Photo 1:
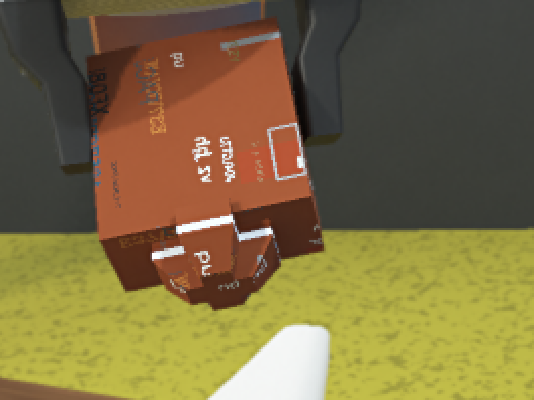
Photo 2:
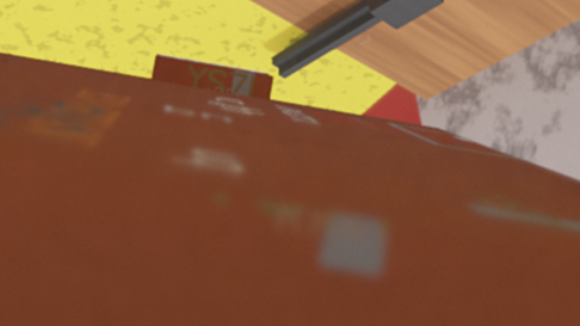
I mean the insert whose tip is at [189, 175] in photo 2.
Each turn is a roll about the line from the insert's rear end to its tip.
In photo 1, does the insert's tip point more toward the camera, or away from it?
Toward
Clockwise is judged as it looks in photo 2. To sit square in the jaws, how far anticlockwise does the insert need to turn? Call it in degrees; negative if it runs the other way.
+10
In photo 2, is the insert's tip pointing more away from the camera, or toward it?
Away
